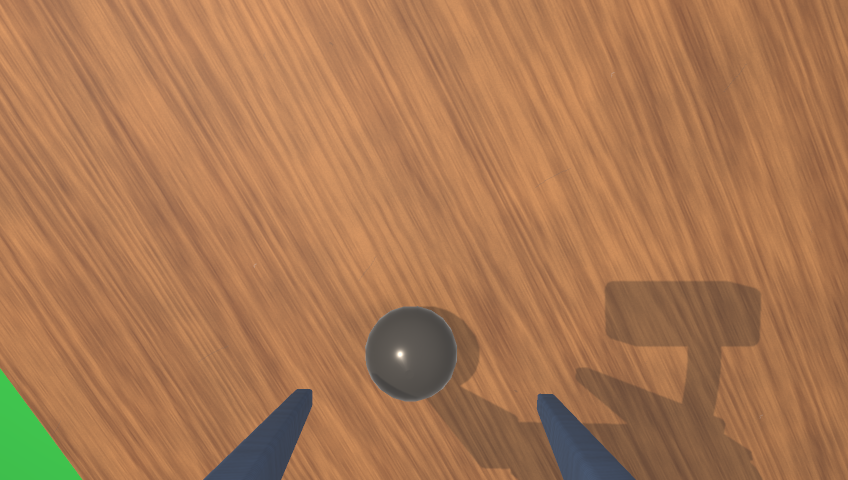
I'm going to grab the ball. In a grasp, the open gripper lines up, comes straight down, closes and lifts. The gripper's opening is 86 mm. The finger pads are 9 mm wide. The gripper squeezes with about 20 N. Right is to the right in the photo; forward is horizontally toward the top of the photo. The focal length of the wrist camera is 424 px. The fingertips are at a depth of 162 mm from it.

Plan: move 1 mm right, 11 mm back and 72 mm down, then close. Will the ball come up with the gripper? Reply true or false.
true

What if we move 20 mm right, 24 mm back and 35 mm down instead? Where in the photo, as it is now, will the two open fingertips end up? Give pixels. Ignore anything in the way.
(375, 404) and (557, 407)

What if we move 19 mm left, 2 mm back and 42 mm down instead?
(296, 354) and (475, 357)

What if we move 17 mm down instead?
(323, 375) and (526, 379)

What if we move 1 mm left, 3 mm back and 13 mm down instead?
(319, 387) and (526, 391)

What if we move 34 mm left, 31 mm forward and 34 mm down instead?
(255, 293) and (445, 297)

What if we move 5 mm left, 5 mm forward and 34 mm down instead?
(320, 348) and (507, 351)

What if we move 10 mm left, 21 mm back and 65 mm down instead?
(328, 369) and (486, 372)

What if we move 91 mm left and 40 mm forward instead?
(63, 295) and (295, 299)
